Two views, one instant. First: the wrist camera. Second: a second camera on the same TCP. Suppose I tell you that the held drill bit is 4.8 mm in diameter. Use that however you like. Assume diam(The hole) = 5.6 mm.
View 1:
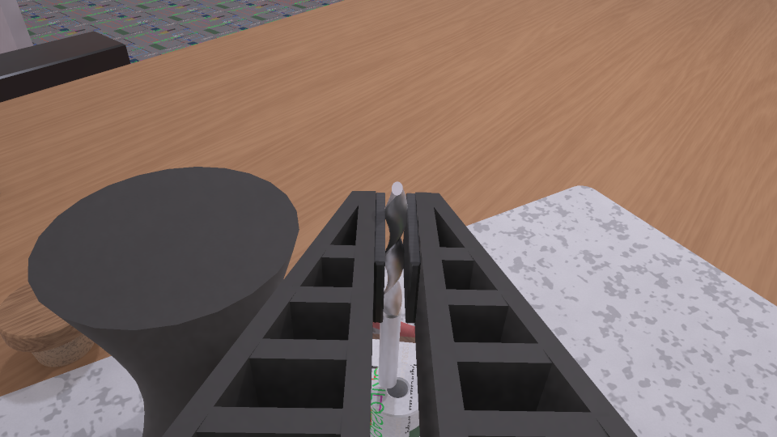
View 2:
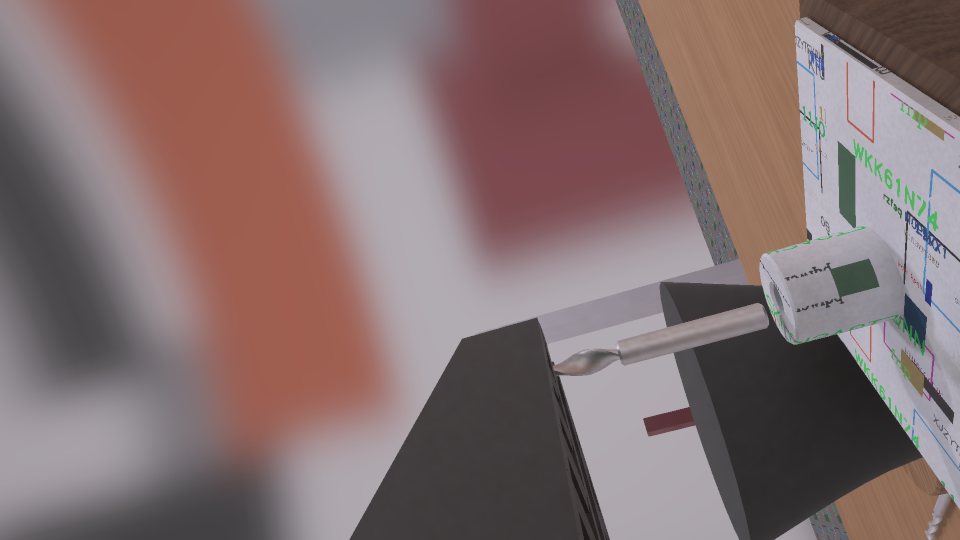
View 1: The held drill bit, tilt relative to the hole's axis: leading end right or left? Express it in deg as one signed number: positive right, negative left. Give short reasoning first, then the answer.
Leading end at [387, 381]
50 mm back along its center line: [395, 229]
If it were straight, that would be at [395, 229]
The difference has a component of 0.0 px right
At about 4.98 px/mm, that's 0.0 / 4.98 = 0.0 mm
Its tail end leans asin(0.0 / 50) = 0° that way
Final answer: 0
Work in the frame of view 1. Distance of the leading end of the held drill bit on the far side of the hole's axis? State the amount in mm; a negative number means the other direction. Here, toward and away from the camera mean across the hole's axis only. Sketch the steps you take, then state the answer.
View 1: leading end at [387, 381], hole at [397, 387]
View 2: leading end at [764, 314], hole at [776, 299]
Let g be the gap along the axis, d the offset away from view 1's camera, and s the offset to the right in view 1
s ≈ -2.7 mm
In view 1 it looks 1.2 mm out along the axis: 0.58 g + 0.82 d + 0.01 s = 1.2
In view 2 it looks 2.7 mm out along the axis: 0.98 g + 0.16 d - 0.15 s = 2.7
Solving: g = 2.4 mm, d = -0.2 mm
Final answer: -0.2
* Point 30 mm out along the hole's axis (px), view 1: [403, 307]
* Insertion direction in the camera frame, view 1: [-0.03, 0.80, 0.60]
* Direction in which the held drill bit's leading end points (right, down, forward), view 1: [-0.03, 0.80, 0.60]
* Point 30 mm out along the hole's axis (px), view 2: [611, 343]
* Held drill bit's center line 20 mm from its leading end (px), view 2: [655, 344]
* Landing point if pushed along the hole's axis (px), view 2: [778, 311]
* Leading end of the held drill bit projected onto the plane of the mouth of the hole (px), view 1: [387, 387]
